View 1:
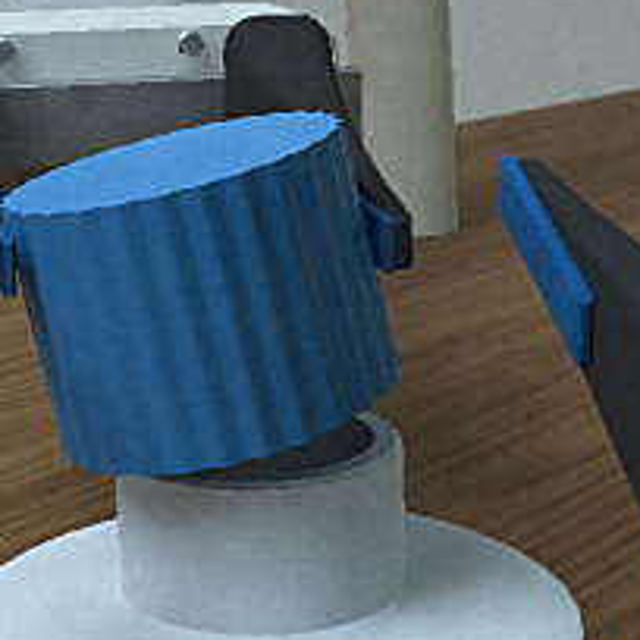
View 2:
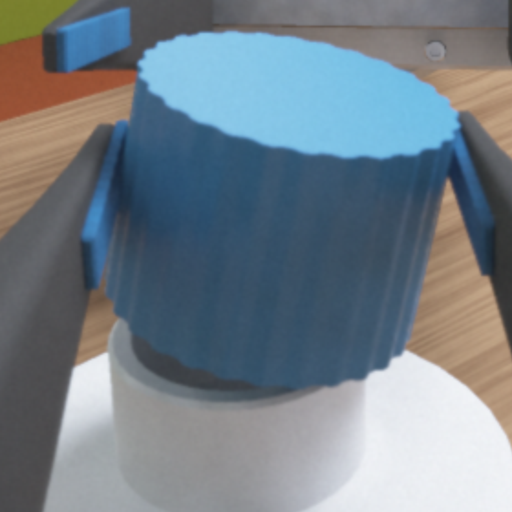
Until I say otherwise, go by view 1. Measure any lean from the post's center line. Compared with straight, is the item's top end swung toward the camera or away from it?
The top end is swung toward the camera.

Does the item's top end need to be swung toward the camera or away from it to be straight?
The top end needs to be swung away from the camera.

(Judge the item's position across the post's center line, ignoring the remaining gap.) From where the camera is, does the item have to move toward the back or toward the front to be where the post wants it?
back

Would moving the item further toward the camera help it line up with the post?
No

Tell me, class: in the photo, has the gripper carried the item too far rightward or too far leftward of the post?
It has carried it too far leftward.

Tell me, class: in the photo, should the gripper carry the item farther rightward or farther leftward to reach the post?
It should carry it farther rightward.

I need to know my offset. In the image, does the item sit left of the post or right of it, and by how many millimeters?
Left of it, 3.0 mm

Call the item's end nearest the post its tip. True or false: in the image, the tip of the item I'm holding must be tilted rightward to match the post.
False

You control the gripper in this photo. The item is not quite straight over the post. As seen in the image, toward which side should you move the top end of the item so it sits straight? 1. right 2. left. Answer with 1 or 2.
1

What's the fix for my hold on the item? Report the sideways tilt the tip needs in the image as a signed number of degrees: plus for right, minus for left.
-12°
